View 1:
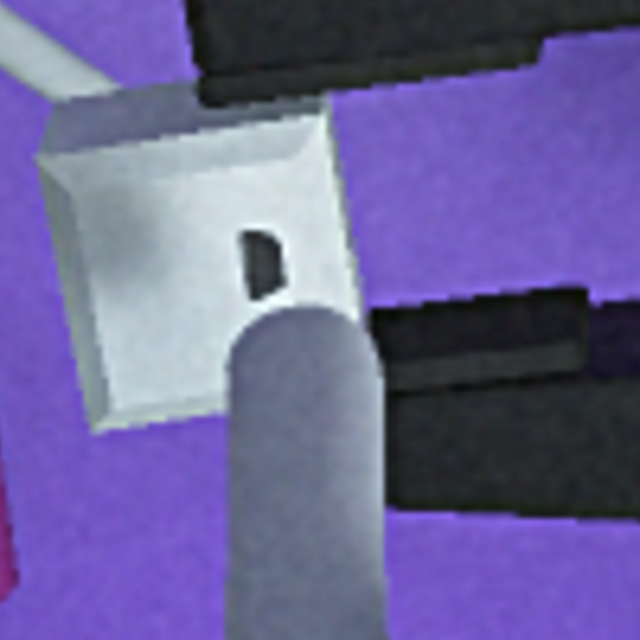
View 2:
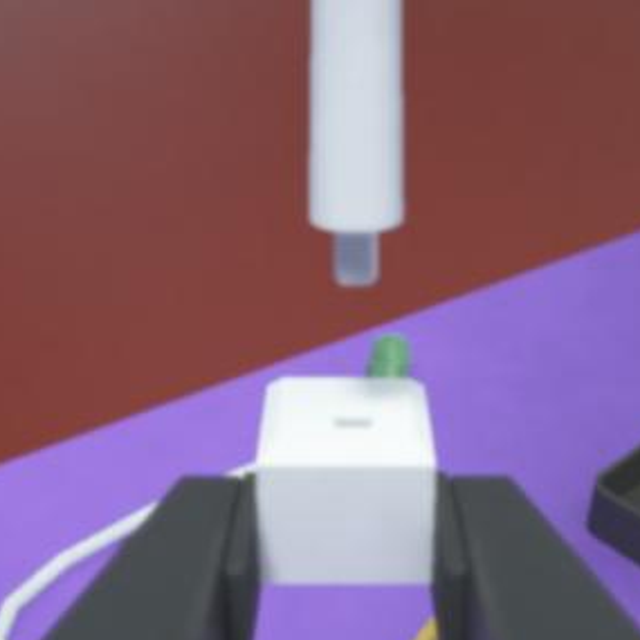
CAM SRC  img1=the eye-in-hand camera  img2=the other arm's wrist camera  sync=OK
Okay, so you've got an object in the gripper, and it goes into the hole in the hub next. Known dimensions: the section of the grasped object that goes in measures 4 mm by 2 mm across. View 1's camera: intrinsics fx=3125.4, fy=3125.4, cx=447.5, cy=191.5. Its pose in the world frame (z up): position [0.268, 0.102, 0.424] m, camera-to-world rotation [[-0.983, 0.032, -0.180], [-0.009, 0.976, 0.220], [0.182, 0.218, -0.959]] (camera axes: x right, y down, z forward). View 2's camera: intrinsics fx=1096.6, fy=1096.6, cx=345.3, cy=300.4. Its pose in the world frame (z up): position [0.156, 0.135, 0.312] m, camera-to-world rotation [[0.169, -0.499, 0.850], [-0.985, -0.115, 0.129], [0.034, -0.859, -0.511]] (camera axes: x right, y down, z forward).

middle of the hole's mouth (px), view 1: (262, 263)
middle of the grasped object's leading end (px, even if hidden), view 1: (304, 343)
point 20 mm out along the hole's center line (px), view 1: (256, 375)
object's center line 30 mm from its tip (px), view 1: (306, 557)
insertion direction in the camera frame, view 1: [-0.04, -0.28, 0.96]
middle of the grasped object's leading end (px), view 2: (355, 281)
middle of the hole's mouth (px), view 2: (353, 423)
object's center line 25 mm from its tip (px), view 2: (356, 9)
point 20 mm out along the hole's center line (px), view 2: (353, 238)
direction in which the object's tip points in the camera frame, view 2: [0.00, 0.92, 0.38]
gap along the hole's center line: 17 mm
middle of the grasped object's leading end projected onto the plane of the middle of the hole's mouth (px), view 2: (355, 436)
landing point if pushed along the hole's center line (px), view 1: (305, 253)

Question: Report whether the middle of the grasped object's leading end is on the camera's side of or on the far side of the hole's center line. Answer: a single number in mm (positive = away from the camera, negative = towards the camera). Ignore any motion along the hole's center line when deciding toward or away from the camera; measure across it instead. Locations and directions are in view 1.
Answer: -1

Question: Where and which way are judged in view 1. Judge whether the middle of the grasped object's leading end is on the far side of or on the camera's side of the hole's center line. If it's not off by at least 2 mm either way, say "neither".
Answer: neither

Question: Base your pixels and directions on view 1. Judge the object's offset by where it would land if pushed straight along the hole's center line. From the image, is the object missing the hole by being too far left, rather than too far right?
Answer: No

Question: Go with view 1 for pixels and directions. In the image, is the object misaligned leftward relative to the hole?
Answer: No

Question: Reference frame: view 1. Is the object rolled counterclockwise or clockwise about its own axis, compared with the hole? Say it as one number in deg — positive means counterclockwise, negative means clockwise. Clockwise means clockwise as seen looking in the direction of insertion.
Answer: +1

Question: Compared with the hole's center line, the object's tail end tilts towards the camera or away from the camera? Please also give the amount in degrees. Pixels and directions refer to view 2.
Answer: 0°
